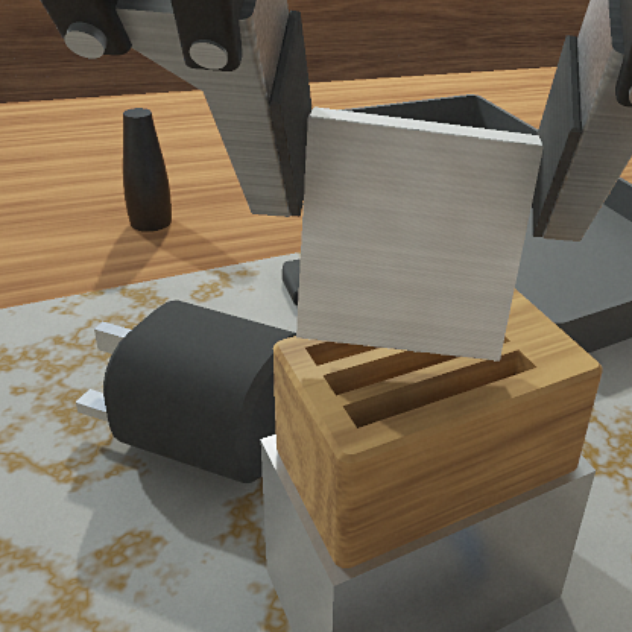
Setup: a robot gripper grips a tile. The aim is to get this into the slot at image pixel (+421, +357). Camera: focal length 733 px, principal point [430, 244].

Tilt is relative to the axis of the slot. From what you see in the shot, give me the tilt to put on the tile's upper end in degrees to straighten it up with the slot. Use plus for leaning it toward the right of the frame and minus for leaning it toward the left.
-2°

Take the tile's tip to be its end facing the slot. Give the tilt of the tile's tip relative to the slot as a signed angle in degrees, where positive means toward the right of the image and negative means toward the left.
-2°

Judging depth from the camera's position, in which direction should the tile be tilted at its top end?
Toward the camera's position

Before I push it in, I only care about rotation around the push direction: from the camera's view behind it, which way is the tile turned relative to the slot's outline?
Clockwise

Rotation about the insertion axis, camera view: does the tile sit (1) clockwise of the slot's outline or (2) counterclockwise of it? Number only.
1

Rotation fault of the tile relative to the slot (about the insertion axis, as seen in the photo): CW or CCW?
CW

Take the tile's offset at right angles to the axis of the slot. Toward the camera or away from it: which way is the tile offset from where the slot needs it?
Toward

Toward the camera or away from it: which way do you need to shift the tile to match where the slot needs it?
Away

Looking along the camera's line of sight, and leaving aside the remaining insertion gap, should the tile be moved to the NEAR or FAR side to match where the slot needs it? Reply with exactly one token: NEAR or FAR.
FAR

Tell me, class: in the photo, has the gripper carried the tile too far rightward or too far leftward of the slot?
It has carried it too far leftward.
